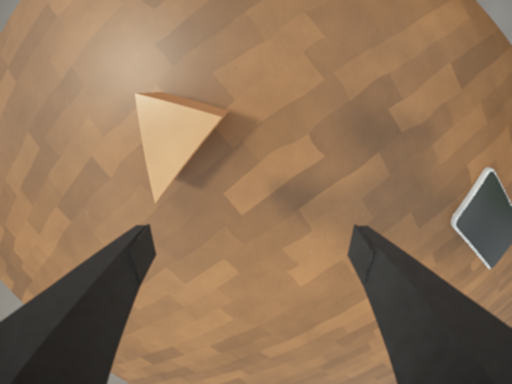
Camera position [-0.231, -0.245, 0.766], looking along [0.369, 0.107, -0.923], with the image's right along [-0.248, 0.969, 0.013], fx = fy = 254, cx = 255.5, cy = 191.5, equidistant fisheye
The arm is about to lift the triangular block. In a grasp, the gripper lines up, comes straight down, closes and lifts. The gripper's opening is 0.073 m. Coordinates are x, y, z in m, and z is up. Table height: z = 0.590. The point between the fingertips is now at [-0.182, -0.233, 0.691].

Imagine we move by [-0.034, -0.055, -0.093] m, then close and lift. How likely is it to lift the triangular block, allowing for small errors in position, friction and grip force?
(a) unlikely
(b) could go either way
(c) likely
b

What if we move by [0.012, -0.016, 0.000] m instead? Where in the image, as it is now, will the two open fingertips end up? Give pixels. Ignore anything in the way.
[117, 253] and [300, 259]

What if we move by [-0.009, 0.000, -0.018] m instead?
[169, 197] and [344, 197]

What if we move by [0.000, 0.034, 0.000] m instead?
[241, 260] and [413, 251]

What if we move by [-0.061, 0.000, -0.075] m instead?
[214, 77] and [338, 81]

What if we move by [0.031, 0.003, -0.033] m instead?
[175, 253] and [311, 254]

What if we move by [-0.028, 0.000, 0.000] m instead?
[160, 168] and [381, 170]

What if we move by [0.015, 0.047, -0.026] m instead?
[264, 257] and [395, 250]

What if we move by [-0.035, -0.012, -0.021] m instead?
[151, 129] and [336, 129]
